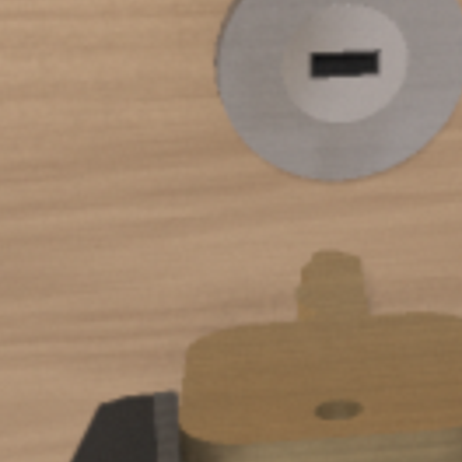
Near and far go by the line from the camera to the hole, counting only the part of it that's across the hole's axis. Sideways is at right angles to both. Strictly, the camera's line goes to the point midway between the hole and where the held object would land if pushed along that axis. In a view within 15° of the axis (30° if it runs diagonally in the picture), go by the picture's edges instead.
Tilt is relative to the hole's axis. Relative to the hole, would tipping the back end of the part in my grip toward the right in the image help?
Yes
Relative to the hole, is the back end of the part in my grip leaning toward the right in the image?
No
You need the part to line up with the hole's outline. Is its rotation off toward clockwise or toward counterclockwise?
It's off toward counterclockwise.
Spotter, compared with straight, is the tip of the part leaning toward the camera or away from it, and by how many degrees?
Away from the camera, 14°
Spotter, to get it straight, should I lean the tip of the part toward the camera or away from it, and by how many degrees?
Toward the camera, 14°
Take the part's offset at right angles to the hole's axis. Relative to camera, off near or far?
Far
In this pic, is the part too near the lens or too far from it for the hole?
Too far
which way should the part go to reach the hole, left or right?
right
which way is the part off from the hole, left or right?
left
